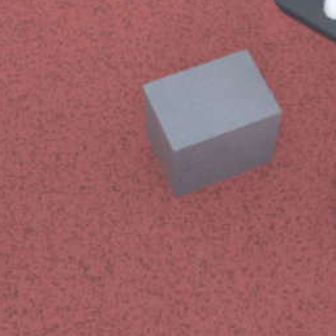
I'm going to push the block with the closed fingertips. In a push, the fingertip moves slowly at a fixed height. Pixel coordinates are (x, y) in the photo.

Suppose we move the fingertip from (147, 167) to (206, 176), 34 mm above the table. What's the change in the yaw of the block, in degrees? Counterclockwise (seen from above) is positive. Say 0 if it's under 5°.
34
